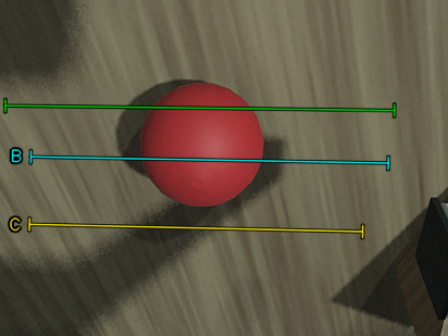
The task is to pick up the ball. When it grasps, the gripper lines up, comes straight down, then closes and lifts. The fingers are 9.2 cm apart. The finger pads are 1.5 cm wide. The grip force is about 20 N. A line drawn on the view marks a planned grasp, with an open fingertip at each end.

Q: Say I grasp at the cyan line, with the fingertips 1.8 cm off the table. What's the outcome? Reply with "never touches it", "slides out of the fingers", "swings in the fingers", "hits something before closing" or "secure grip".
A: secure grip
